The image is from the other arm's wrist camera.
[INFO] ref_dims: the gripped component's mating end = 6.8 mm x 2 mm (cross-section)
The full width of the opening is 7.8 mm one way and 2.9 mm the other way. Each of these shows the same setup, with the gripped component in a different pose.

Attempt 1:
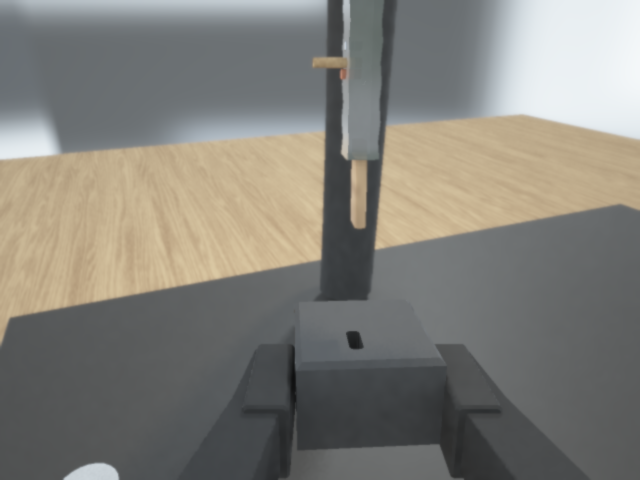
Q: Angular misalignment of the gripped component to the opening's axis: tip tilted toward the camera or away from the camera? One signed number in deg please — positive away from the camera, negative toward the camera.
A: 0
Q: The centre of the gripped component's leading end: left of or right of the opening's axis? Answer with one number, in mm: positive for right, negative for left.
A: 0.1
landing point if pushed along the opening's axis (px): (355, 339)

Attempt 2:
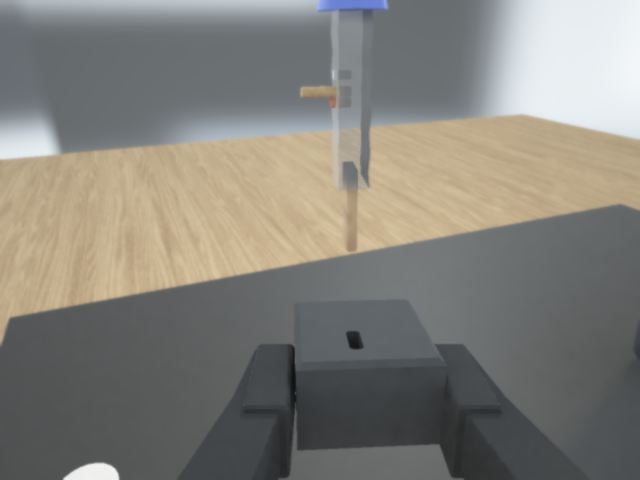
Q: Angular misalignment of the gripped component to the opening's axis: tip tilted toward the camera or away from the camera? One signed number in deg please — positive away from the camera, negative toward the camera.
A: 7
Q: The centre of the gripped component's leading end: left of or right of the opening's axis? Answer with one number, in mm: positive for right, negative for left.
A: -1.4
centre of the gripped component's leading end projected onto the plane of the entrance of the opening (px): (347, 337)

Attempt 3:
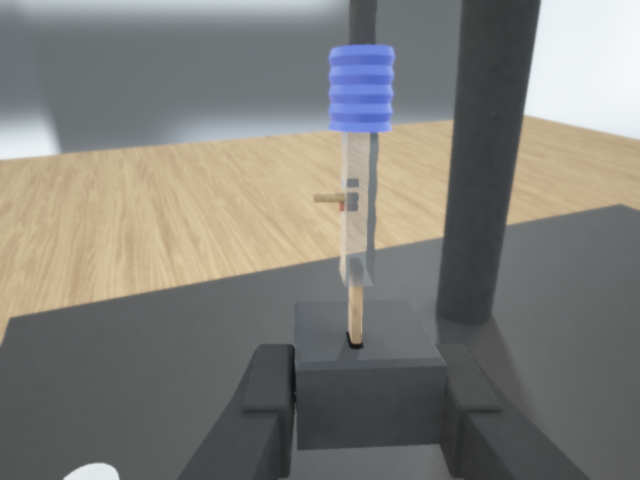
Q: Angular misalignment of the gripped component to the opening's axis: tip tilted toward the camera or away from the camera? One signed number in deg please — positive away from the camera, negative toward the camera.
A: 0
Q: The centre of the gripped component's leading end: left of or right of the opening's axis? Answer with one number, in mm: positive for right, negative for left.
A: 0.0
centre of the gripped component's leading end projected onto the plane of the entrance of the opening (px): (354, 339)

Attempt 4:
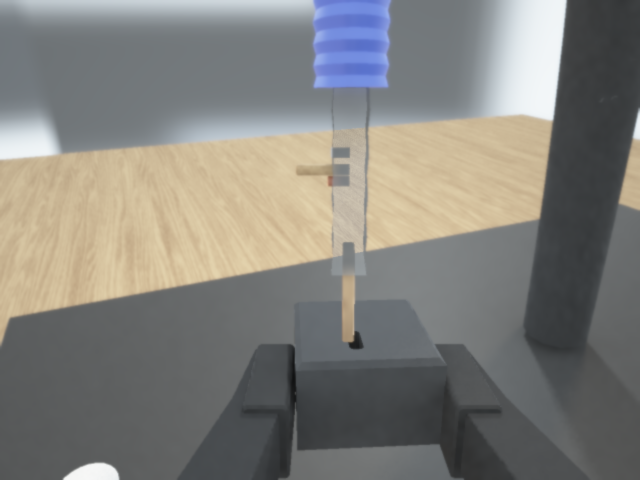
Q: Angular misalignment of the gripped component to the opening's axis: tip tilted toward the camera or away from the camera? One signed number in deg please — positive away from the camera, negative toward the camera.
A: 0
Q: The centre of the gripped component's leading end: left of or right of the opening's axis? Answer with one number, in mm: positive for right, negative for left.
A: -1.3
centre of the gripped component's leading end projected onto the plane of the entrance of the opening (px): (346, 372)
